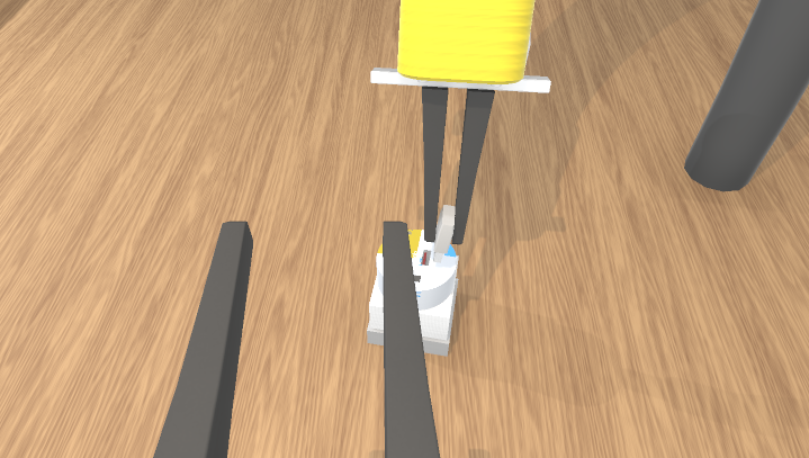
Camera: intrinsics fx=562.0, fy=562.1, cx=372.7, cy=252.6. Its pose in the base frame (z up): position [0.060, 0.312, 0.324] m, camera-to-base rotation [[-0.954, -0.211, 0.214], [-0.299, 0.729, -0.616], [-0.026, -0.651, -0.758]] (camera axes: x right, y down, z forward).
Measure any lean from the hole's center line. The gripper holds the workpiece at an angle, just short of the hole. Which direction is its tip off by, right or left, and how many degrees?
Left, 7 degrees
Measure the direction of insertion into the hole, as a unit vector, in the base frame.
[0.00, 0.00, -1.00]
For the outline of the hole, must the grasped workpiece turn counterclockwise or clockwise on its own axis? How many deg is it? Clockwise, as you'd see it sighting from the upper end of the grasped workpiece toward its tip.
Clockwise, 4°
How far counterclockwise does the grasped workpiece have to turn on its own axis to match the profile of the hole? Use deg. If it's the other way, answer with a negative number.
-4
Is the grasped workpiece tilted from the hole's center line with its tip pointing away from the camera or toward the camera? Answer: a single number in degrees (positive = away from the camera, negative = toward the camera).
1
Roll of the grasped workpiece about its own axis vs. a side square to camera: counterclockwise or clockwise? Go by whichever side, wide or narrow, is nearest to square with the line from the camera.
Counterclockwise
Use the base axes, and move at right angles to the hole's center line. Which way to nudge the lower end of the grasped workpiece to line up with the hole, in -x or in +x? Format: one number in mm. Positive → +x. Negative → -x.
7.1
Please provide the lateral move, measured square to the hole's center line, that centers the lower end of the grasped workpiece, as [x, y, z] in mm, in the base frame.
[7.1, -2.1, 0.0]
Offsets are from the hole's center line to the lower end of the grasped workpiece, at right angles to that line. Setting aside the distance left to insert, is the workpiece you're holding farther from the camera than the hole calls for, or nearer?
Nearer
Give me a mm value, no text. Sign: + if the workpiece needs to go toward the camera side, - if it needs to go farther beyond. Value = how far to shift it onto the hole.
-3.3
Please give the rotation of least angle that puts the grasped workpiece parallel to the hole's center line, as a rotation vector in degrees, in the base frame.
[0, 7, 0]
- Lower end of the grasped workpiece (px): (437, 254)
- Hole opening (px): (426, 257)
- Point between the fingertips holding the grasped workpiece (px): (443, 239)
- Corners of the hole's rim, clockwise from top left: (423, 249), (431, 250), (428, 265), (420, 264)
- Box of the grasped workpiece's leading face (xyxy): [433, 246, 441, 263]
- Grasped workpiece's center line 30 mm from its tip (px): (447, 220)
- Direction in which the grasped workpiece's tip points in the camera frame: [-0.09, 0.63, 0.77]
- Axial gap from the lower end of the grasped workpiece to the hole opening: 7.2 mm
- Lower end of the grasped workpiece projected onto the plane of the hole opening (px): (436, 262)
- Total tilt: 7°
